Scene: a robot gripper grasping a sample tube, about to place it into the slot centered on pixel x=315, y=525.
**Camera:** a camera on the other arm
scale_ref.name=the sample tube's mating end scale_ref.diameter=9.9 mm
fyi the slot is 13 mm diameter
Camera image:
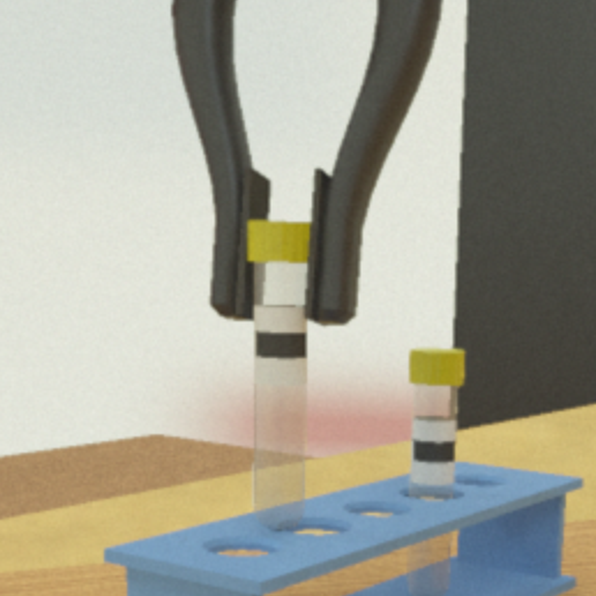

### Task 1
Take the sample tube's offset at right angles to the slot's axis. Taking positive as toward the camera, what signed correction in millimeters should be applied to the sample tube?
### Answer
-4.9 mm
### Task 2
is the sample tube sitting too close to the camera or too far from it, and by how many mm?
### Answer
too close to the camera, 4.9 mm
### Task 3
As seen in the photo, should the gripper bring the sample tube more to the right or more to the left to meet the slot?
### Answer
It should bring it more to the right.
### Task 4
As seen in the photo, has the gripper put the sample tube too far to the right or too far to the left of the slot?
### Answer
It has put it too far to the left.
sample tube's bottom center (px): (278, 529)
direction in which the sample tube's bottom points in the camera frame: [-0.03, 0.97, 0.23]
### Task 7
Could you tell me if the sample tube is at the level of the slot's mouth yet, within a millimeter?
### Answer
yes
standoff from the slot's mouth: 0.0002 m
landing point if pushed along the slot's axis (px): (278, 530)
